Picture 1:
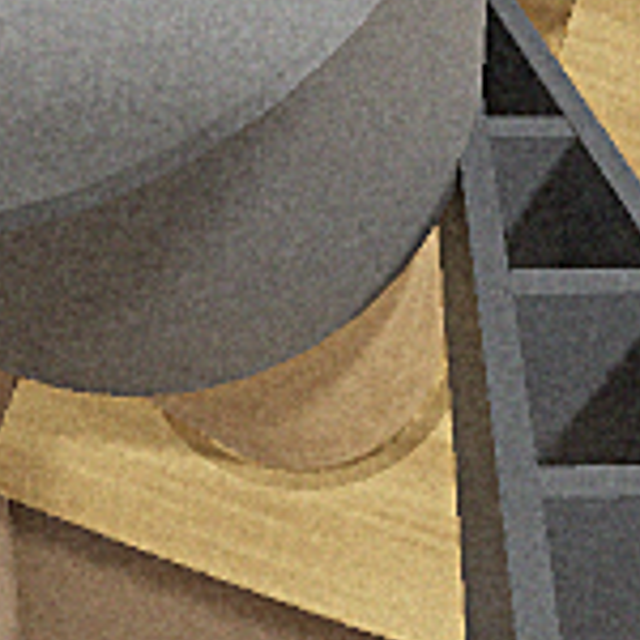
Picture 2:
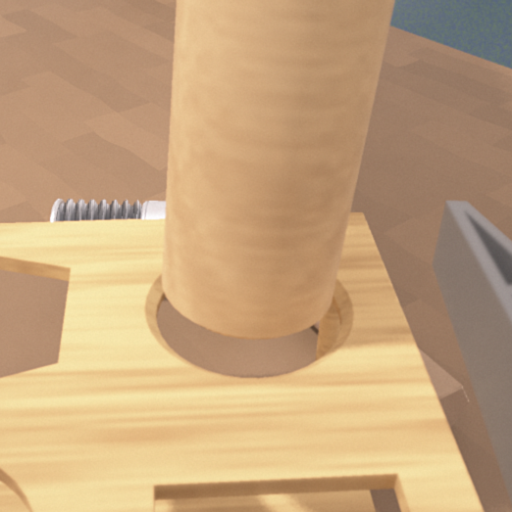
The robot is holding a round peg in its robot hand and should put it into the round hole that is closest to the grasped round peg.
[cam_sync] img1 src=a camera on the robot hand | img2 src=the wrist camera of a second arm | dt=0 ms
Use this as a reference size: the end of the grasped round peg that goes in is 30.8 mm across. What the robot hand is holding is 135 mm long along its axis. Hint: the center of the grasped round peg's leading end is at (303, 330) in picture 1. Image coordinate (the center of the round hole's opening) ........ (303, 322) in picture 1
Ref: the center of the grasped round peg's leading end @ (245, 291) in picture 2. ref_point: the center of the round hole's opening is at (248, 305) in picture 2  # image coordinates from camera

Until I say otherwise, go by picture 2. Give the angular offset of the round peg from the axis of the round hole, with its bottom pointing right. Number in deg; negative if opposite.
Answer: -4

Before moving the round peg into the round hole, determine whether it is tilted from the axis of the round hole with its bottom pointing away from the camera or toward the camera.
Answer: toward

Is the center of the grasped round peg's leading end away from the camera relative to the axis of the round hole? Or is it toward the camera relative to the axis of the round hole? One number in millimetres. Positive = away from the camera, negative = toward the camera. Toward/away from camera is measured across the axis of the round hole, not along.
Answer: +1.2

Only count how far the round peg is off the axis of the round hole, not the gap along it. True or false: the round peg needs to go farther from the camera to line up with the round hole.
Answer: False

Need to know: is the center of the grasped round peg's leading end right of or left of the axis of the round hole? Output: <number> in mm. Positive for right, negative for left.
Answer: -0.6

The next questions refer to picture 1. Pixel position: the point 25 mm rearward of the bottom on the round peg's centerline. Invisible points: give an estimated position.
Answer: (280, 291)

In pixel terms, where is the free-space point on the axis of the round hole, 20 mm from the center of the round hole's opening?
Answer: (302, 290)

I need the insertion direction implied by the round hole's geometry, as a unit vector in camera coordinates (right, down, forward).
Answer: [0.00, 0.31, 0.95]

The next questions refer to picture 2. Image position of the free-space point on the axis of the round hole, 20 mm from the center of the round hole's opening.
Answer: (252, 212)

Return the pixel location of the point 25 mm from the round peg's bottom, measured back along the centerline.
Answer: (261, 169)

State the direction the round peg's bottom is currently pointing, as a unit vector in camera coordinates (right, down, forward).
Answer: [-0.08, 0.82, 0.57]

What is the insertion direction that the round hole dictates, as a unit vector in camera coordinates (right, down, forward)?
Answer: [0.00, 0.80, 0.60]

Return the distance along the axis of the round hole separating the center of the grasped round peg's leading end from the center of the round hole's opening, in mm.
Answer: 2.1

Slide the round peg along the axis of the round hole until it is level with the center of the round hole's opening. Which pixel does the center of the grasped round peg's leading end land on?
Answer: (245, 300)

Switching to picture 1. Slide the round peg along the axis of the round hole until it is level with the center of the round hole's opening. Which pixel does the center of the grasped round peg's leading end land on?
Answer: (303, 333)
